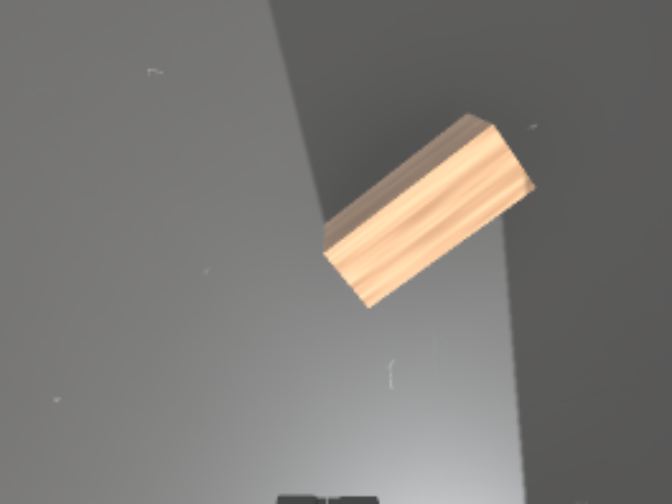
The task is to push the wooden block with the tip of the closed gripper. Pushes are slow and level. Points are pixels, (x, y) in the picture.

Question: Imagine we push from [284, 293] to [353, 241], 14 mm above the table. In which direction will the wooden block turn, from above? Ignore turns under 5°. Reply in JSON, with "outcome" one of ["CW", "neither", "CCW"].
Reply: {"outcome": "neither"}
